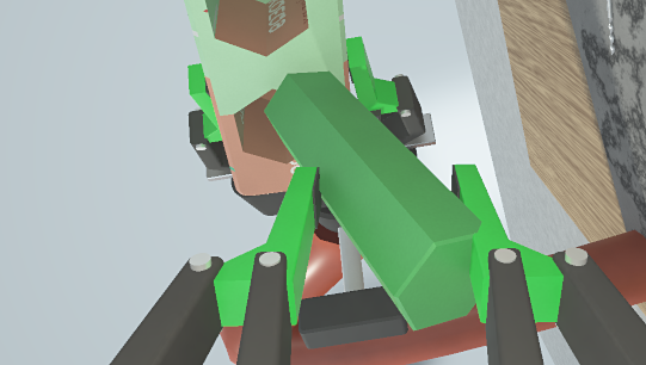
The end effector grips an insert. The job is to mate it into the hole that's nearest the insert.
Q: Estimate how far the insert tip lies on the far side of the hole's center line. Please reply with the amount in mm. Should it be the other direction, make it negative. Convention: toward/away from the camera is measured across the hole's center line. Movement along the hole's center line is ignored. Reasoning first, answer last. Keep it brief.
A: Tip at (305, 106), hole at (280, 128)
Gap along the axis ≈ 4.5 mm
Pushed straight in, it lands at (304, 99)
Its miss has a component of 27.4 px to the near side
Scale that way ≈ 2.1 px/mm
Offset = 27.4 / 2.1 = 13.0 mm
So: -13.0
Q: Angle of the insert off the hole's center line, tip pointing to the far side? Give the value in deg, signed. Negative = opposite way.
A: 7
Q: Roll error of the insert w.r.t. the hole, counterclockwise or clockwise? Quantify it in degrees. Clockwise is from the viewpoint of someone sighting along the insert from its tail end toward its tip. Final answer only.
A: 17° counterclockwise
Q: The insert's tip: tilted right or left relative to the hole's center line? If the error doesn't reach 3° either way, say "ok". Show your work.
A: Tip at (305, 106)
50 mm back along its center line: (362, 175)
If it were straight, that would be at (314, 199)
The difference has a component of 49.6 px right
At about 3.23 px/mm, that's 49.6 / 3.23 = 15.4 mm
Its tail end leans asin(15.4 / 50) = 18° that way, so its tip points left
So: left
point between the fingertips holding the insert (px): (385, 184)
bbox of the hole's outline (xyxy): [234, 90, 323, 162]
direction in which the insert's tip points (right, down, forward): [-0.45, -0.49, 0.75]
